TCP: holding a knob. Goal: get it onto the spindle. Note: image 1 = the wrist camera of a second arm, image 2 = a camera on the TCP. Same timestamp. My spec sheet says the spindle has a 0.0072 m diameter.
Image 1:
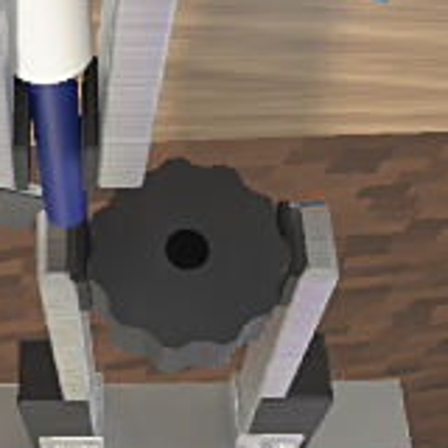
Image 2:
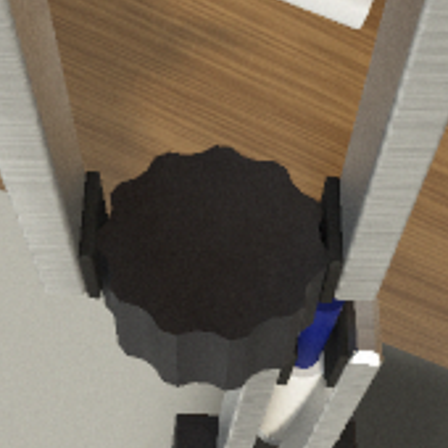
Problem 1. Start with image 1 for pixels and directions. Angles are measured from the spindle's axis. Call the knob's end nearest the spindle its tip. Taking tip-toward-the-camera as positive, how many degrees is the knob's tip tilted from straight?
10.8 degrees
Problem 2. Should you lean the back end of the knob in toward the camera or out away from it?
toward
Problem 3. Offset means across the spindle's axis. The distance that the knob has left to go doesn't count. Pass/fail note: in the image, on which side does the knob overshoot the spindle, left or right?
Right
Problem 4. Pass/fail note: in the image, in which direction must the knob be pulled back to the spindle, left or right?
Left
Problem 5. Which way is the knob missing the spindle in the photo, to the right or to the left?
It's missing it to the right.
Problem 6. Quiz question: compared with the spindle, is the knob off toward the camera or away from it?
Toward it
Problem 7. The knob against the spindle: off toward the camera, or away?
toward the camera
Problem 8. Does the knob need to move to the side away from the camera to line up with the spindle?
Yes
